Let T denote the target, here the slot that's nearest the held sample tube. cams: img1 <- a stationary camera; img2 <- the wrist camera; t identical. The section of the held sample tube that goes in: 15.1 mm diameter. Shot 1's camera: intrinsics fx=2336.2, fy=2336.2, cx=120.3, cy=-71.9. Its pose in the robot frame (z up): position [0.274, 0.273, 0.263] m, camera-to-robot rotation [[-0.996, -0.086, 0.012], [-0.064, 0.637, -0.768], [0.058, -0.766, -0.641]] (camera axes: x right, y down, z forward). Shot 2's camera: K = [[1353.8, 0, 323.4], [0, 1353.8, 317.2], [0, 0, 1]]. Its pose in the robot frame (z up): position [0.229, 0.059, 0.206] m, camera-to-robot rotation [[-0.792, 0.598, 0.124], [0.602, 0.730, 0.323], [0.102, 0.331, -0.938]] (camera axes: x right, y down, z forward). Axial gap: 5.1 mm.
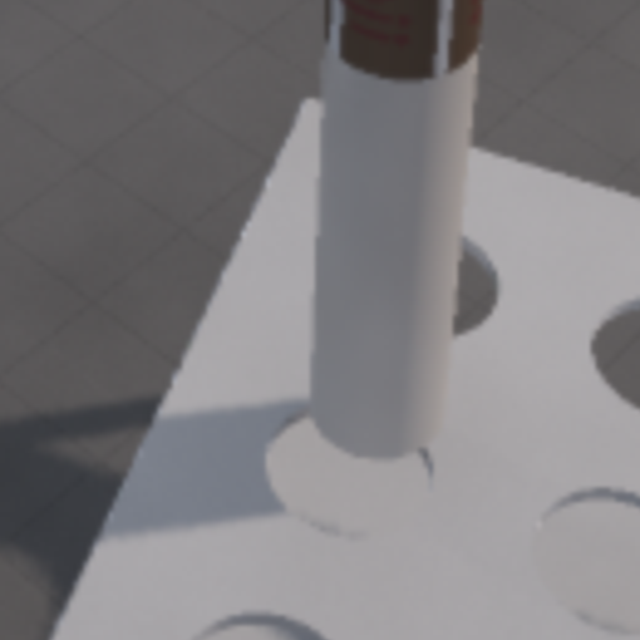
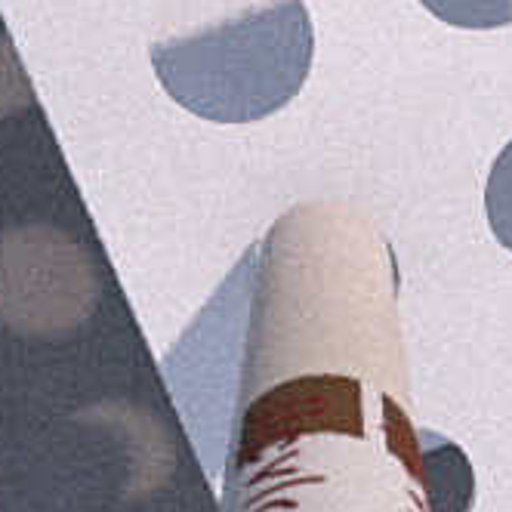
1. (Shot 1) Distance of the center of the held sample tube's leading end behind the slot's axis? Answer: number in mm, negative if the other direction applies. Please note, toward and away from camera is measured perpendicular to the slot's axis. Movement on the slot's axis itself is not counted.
4
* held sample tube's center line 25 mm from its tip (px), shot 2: (324, 334)
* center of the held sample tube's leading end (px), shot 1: (376, 413)
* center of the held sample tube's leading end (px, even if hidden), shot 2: (324, 260)
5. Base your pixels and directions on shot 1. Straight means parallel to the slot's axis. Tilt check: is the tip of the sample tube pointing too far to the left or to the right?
right
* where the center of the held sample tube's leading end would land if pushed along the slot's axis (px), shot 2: (319, 248)
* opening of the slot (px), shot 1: (350, 467)
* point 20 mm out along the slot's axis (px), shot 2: (342, 341)
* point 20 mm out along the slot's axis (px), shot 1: (372, 351)
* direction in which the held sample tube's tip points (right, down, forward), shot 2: [0.00, -0.33, 0.94]
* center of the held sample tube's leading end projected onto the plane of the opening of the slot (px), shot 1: (370, 441)
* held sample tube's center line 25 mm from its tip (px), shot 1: (387, 250)
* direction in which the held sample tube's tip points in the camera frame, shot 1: [0.02, 0.81, 0.59]
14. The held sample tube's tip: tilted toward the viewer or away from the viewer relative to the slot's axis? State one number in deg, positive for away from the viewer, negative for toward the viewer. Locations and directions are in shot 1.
-3
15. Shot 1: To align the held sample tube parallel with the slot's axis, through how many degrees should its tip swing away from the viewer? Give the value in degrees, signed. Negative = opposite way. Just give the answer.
3
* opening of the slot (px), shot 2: (323, 283)
